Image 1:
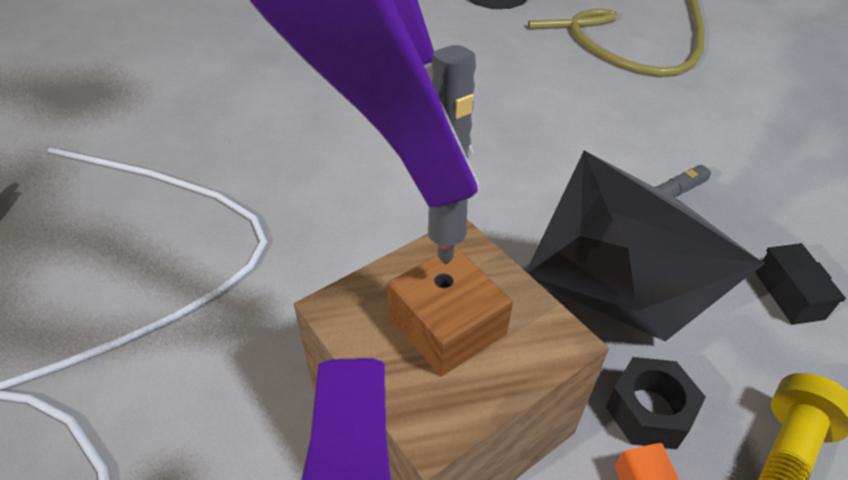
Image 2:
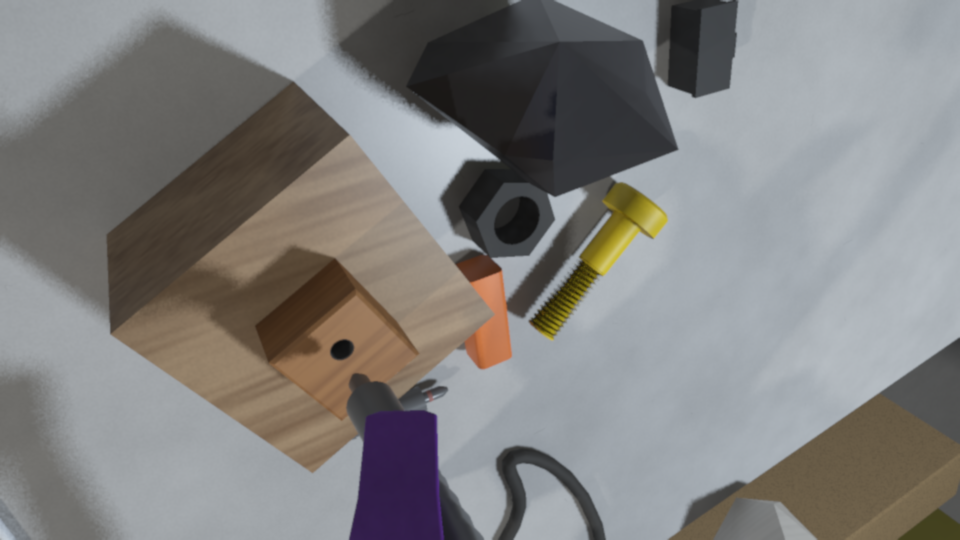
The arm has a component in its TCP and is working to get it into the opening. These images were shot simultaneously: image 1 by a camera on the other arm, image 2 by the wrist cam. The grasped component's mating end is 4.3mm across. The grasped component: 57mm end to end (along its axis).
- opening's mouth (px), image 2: [342, 349]
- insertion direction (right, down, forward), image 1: [-0.01, 0.69, 0.73]
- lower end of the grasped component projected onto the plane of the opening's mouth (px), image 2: [342, 353]
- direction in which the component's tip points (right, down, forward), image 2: [-0.44, -0.37, 0.82]
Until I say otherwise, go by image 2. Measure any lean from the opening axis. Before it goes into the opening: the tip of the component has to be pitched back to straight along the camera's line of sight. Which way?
Toward the lens
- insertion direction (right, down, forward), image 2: [-0.44, -0.44, 0.78]
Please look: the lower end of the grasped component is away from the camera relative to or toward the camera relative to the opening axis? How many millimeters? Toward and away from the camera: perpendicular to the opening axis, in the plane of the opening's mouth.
1.0 mm away
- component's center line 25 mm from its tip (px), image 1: [448, 184]
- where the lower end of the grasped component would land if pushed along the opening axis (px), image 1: [444, 283]
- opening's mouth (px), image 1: [443, 280]
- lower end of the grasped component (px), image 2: [355, 376]
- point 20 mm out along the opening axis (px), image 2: [372, 405]
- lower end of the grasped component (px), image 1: [445, 262]
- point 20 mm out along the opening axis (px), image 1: [446, 228]
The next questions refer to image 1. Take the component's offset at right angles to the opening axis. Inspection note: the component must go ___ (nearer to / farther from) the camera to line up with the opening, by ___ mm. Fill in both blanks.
Farther from, 1.0 mm
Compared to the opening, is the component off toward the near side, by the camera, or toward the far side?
Toward the near side, 1.0 mm.
